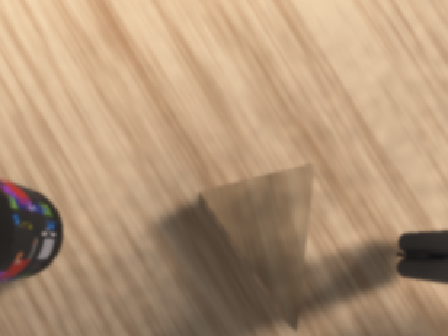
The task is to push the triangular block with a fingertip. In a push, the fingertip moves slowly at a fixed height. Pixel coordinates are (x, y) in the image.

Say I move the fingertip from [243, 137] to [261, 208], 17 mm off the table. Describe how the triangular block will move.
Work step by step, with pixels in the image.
In the image, it goes mostly down.
The center of mass is at [265, 229].
The push's line passes through the center of mass.
Pushing down, through the center of mass, slides it with almost no turn.
Answer: It slides along with almost no turn.
